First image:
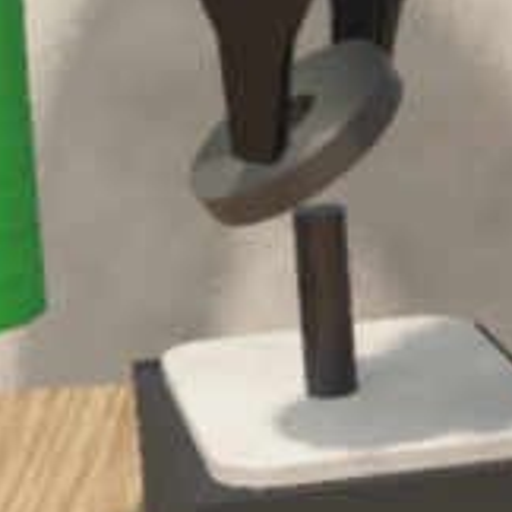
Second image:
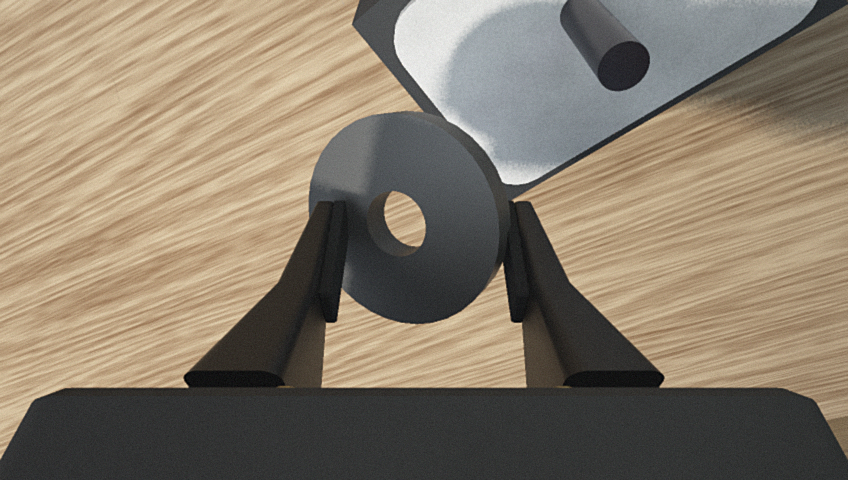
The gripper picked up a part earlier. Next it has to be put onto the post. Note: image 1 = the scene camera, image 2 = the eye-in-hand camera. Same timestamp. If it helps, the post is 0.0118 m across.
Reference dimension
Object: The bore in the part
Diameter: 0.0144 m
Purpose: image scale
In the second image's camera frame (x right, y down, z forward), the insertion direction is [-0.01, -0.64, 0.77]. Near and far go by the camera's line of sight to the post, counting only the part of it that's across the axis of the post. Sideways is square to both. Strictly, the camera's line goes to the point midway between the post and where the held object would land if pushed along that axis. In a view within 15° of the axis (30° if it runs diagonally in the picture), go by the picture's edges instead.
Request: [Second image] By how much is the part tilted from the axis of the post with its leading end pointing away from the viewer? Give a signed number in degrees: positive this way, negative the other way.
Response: 30
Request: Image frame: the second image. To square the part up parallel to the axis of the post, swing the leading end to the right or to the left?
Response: left
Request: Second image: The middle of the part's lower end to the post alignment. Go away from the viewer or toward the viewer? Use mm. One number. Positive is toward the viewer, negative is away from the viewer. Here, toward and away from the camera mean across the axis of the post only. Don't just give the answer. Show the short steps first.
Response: The second image: leading end at [411, 215], post at [623, 67]
The first image: leading end at [306, 146], post at [318, 209]
Let g be the gap along the axis, d the offset away from the second image's camera, and s the offset to the right in the second image
s ≈ -55.0 mm
In the second image it looks -4.8 mm out along the axis: 0.49 g + 0.79 d + 0.37 s = -4.8
In the first image it looks 12.5 mm out along the axis: 0.98 g - 0.02 d + 0.19 s = 12.5
Solving: g = 23.5 mm, d = 5.1 mm
So: 5.1
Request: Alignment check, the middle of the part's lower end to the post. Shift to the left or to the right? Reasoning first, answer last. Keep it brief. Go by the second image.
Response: Leading end at [411, 215], post at [623, 67]
Gap along the axis ≈ 23.7 mm
Pushed straight on, it lands at [412, 161]
Its miss has a component of 228.8 px to the left
Scale that way ≈ 4.16 px/mm
Offset = 228.8 / 4.16 = 55.0 mm
So: right
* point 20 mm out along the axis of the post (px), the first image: [312, 119]
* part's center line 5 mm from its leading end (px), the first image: [292, 127]
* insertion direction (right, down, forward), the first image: [0.07, 0.98, 0.18]
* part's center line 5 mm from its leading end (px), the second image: [401, 221]
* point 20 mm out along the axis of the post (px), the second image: [654, 104]
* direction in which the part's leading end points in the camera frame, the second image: [0.44, -0.28, 0.85]
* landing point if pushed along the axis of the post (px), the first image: [315, 264]
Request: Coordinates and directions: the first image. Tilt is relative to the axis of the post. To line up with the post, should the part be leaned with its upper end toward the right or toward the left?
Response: Its upper end should be leaned toward the right.
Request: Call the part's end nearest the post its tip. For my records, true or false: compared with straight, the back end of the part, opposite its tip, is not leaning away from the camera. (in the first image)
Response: True
